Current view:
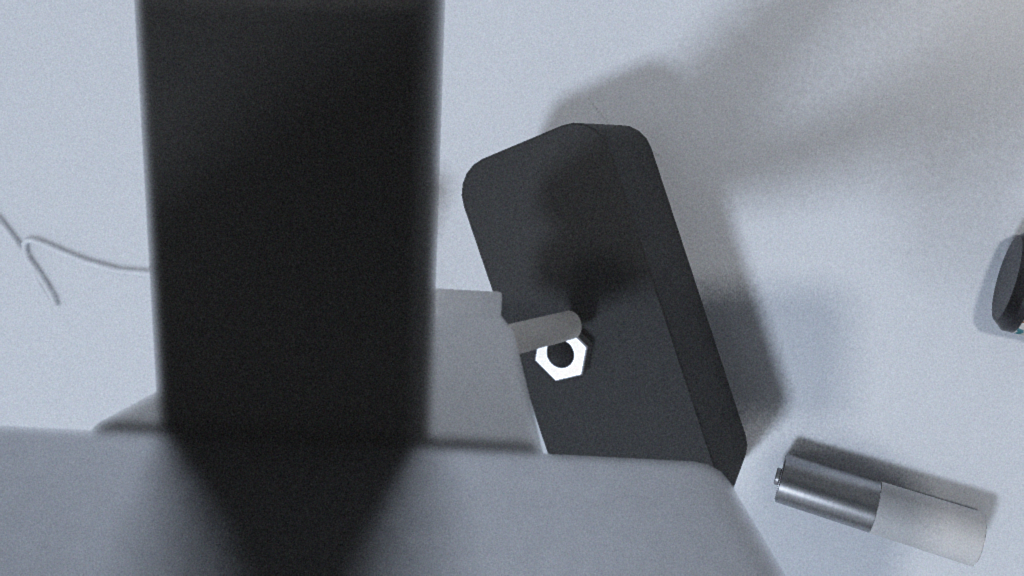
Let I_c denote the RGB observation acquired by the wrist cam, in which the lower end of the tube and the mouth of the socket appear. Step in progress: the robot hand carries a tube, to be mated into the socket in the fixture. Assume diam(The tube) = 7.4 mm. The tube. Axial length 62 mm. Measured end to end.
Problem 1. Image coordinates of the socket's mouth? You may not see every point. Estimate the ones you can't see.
[560, 353]

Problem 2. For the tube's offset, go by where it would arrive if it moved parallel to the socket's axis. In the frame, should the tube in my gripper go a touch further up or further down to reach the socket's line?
down

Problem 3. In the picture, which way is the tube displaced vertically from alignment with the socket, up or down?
Up

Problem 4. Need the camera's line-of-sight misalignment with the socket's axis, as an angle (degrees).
26.8°

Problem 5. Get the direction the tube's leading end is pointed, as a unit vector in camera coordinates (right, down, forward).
[0.69, -0.12, 0.71]

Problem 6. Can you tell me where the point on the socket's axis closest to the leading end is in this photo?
[556, 356]

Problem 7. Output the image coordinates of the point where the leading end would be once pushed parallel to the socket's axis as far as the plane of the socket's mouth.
[573, 322]

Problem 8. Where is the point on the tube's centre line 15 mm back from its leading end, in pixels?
[530, 334]

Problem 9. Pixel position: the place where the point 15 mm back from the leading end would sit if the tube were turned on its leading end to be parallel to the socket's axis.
[547, 339]

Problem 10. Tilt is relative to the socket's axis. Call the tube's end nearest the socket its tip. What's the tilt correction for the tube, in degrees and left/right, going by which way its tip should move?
18.7° left

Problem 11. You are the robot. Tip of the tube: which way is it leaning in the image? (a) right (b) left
a
